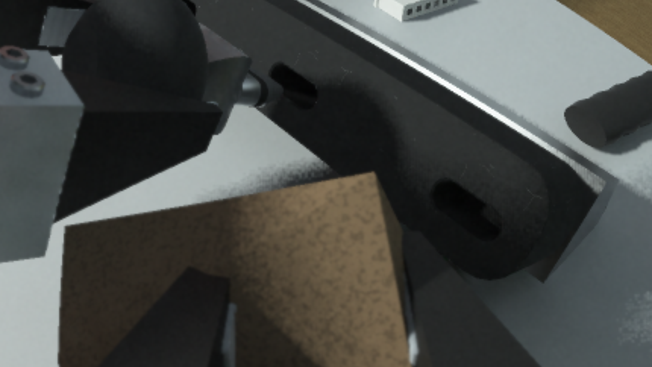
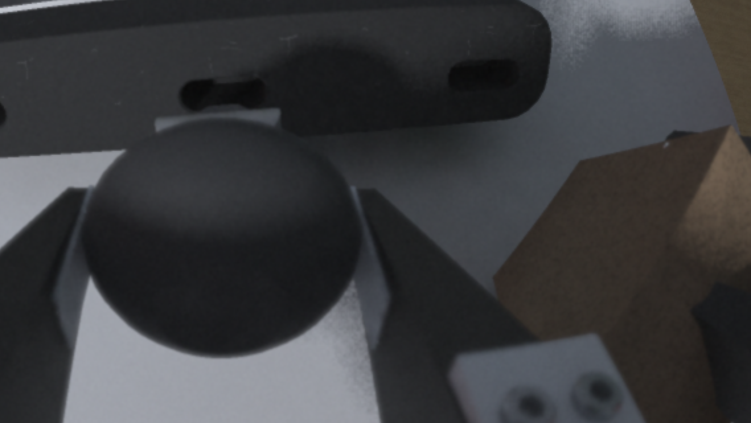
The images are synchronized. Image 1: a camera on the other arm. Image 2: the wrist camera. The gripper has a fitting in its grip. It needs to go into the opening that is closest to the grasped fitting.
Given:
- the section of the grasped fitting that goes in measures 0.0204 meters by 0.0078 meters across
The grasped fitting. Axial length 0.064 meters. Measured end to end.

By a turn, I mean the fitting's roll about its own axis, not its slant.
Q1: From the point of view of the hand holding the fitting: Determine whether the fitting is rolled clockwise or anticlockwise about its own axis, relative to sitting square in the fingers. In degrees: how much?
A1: anticlockwise, 5°

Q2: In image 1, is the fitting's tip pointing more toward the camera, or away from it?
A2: away

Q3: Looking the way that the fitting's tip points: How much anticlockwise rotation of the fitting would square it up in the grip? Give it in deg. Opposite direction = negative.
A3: -5

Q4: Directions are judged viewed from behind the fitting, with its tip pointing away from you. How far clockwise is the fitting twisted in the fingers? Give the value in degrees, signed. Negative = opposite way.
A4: -5

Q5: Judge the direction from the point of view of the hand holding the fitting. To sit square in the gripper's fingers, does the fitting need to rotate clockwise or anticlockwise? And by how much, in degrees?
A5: clockwise, 5°
